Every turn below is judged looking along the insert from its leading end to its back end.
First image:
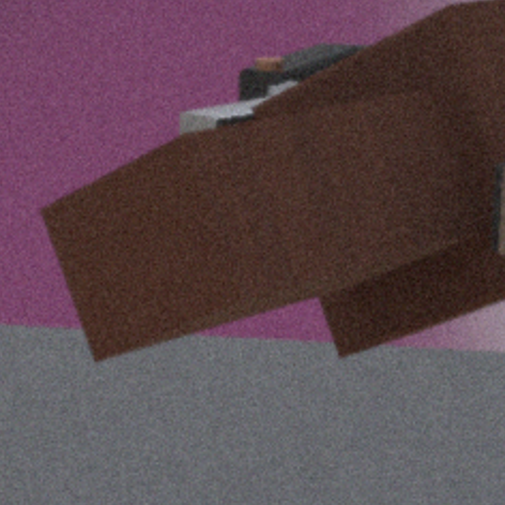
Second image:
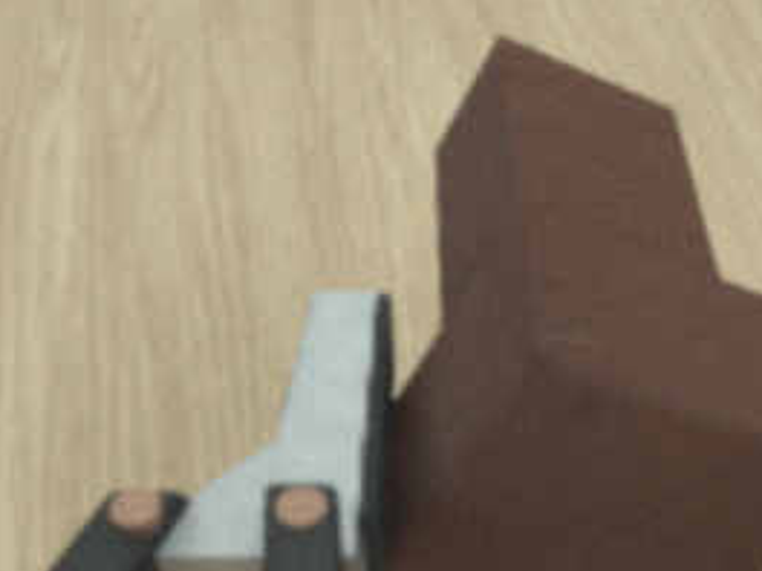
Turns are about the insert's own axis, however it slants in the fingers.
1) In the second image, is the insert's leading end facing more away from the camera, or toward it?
Away

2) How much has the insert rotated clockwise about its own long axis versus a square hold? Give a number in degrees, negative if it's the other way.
-27
